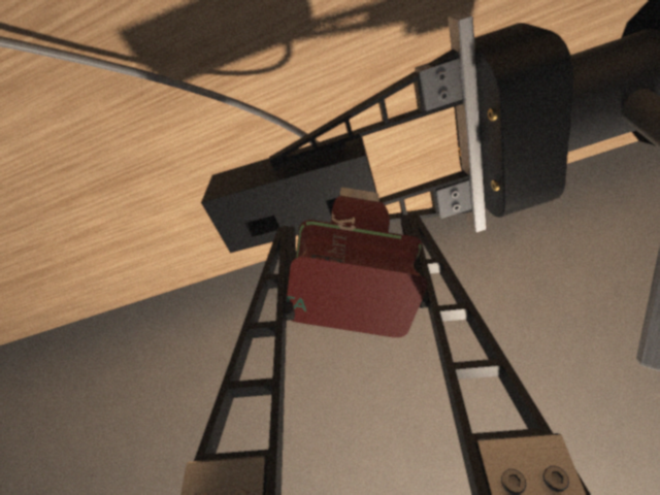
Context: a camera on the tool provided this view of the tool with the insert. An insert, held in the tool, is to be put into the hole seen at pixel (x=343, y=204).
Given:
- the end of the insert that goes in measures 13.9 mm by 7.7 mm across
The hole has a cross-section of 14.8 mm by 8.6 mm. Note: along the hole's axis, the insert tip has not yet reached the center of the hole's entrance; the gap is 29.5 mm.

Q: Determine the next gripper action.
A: Swing the insert's tail end 6° right, pivoting on its tip. Twist it 25° counterclockwise, as seen from its tail end. Move the insert 6 mm left and 20 mm away from the camera. Then push it straight in.

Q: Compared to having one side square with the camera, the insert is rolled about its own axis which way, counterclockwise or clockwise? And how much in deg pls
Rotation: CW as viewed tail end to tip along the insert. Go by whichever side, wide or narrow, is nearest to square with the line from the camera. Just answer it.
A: 8° clockwise

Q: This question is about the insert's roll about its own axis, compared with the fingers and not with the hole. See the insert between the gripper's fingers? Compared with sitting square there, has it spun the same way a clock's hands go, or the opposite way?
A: It has spun the same way as a clock's hands, by 14°.

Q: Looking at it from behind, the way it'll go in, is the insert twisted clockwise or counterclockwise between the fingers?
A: clockwise
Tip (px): (357, 198)
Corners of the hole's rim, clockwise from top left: (325, 200), (357, 191), (362, 207), (330, 215)
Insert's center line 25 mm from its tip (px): (355, 241)
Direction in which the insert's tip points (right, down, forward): [0.08, -0.63, 0.77]
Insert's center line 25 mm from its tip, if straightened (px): (363, 239)
